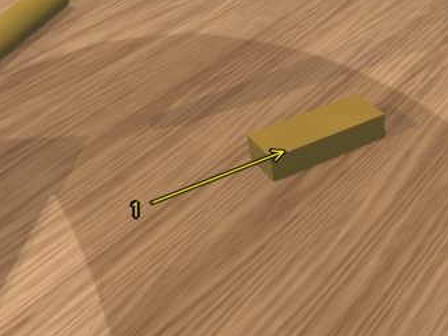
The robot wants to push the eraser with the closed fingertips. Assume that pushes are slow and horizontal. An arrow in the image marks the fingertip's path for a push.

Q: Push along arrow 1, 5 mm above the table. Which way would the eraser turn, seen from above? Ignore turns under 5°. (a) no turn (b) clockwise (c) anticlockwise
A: a
